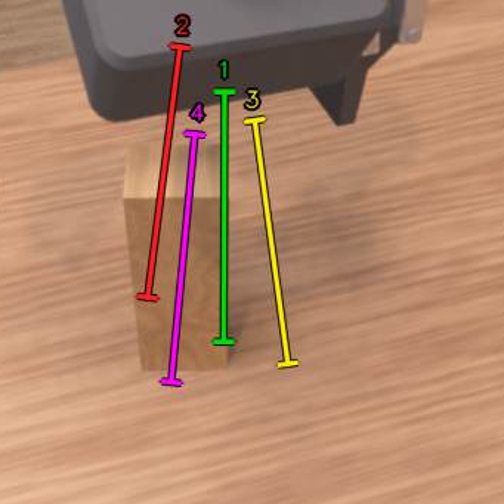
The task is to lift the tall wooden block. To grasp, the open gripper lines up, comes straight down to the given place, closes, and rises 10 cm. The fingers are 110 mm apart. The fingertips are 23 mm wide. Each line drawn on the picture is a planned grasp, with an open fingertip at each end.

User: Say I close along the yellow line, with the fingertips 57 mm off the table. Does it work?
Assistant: No
